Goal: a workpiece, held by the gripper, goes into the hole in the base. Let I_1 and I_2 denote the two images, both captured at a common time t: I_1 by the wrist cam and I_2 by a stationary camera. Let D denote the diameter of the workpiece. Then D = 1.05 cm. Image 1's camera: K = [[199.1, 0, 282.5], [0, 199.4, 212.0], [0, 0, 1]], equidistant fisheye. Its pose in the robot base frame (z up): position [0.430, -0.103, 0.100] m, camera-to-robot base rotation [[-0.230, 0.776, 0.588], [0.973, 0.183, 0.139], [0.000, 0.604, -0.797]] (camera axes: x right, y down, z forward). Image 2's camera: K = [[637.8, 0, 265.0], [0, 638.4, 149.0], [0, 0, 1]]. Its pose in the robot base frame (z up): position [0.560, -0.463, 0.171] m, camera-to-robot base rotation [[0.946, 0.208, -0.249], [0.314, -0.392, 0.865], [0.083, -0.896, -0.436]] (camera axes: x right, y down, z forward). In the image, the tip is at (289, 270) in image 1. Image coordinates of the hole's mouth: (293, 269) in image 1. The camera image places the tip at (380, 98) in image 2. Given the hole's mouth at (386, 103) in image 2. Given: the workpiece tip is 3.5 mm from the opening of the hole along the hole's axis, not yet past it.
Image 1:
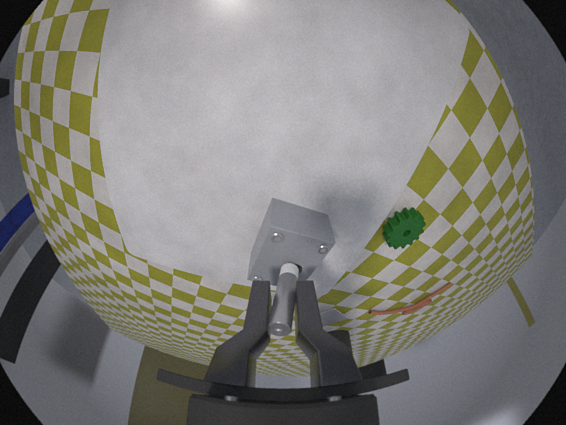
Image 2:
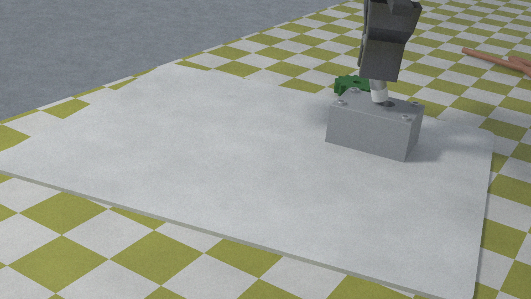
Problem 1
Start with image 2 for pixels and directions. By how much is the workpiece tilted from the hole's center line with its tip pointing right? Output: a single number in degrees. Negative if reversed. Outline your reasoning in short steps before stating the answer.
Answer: Tip at (380, 98)
10 mm back along its center line: (378, 85)
If it were straight, that would be at (382, 84)
The difference has a component of 4.3 px left
At about 1.62 px/mm, that's 4.3 / 1.62 = 2.7 mm
Its back end leans asin(2.7 / 10) = 16° that way, so its tip points right
So: 16

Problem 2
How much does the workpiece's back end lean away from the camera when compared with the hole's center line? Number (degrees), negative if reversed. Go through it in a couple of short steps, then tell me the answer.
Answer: If it were straight, the workpiece would be seen about 70° from end-on
It's seen about 61° from end-on
Its back end leans 70 - 61 = 9° closer to the camera, so its tip points farther from the camera
So: -9

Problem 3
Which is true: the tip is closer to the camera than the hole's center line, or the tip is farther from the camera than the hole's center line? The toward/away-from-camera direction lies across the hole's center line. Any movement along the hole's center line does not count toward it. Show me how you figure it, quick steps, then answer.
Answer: Image 2: tip at (380, 98), hole at (386, 103)
Image 1: tip at (289, 270), hole at (293, 269)
Let g be the gap along the axis, d the offset away from image 2's camera, and s the offset to the right in image 2
s ≈ -4.0 mm
In image 2 it looks 2.3 mm out along the axis: 0.94 g + 0.35 d = 2.3
In image 1 it looks -1.9 mm across the axis (right is positive): 0.98 d - 0.2 s = -1.9
Solving: g = 3.5 mm, d = -2.8 mm
So: Closer

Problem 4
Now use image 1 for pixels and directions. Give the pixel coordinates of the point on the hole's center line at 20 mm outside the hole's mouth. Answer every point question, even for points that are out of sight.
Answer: (294, 297)

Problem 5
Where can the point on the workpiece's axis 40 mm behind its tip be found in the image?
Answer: (280, 323)

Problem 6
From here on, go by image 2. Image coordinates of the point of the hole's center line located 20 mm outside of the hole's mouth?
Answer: (391, 73)

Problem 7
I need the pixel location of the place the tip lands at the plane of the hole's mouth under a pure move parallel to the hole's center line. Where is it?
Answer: (379, 103)

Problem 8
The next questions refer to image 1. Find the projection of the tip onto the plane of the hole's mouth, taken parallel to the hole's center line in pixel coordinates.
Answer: (289, 265)

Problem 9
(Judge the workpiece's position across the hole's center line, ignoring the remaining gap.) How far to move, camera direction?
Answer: 4.5 mm away from the camera.

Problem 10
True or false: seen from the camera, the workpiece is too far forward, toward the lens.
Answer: True
